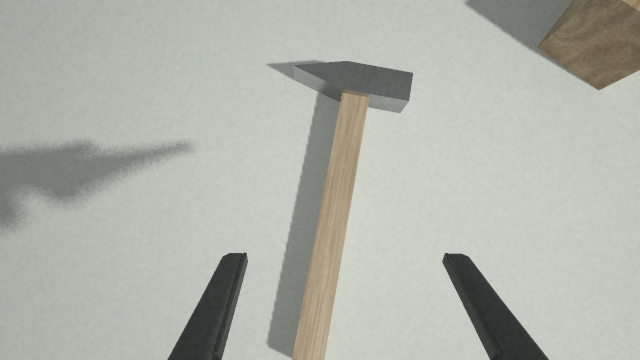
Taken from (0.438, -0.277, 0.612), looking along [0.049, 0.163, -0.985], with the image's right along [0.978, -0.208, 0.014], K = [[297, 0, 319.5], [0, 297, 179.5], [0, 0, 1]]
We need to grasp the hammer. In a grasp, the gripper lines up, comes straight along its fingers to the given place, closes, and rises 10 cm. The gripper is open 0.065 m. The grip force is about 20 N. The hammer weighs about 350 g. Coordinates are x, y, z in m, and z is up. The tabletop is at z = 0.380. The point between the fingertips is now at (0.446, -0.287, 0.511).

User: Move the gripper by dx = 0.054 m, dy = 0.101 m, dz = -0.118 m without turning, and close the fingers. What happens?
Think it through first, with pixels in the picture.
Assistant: Open fingertips: (327, 100) and (410, 101)
Their height above the table: 0.013 m
Way in: clear.
The fingers overlap it by 0.009 m from their tips.
Width at the pads: 0.052 m
Once gripped, the pads press on it about 10° from head-on.
Weight: about 350 g
Center of mass: (357, 102)
The pads can hold that.
Answer: It's held firmly, and lifts cleanly.

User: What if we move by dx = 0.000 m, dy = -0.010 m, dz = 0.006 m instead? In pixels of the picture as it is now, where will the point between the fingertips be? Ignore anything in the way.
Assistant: (355, 291)

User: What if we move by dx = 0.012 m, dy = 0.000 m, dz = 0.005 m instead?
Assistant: (383, 250)

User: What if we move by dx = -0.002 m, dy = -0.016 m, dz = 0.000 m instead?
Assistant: (352, 309)

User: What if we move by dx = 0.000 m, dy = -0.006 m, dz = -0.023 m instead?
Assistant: (343, 267)

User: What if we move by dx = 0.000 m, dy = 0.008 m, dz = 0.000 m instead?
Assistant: (340, 234)

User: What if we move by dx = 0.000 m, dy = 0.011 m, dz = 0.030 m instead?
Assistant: (348, 222)

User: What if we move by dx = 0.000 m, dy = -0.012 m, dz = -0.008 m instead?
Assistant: (350, 287)

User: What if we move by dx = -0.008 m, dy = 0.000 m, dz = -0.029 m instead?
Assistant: (320, 255)
